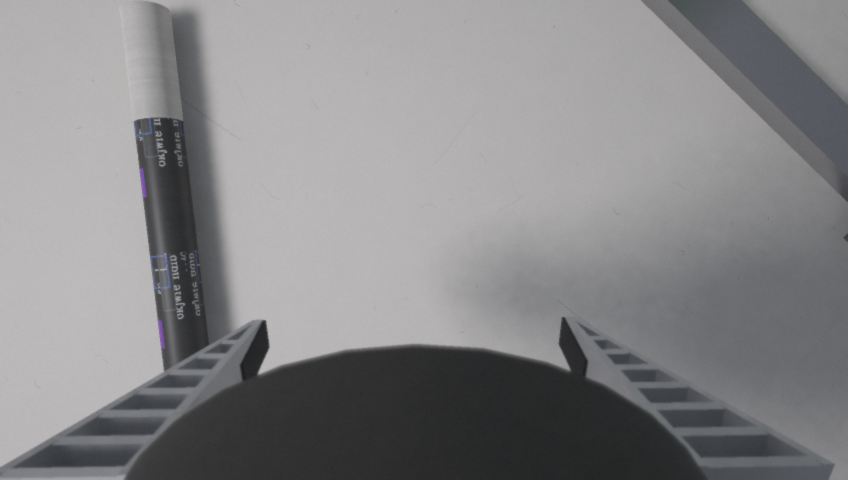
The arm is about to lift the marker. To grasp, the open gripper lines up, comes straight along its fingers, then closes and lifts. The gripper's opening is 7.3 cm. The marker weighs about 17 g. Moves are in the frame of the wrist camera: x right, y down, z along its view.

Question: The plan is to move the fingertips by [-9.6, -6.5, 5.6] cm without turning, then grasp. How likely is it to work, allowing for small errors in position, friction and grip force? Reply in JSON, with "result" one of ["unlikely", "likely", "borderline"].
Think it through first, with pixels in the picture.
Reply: Open fingertips: [49, 123] and [253, 122]
Their height above the table: 0.9 cm
Way in: clear.
The fingers overlap it by 0.9 cm from their tips.
Width at the pads: 1.5 cm
Once gripped, the pads press on it about 5° from head-on.
Weight: about 17 g
Center of mass: [168, 203]
The pads can hold that.
Answer: {"result": "likely"}
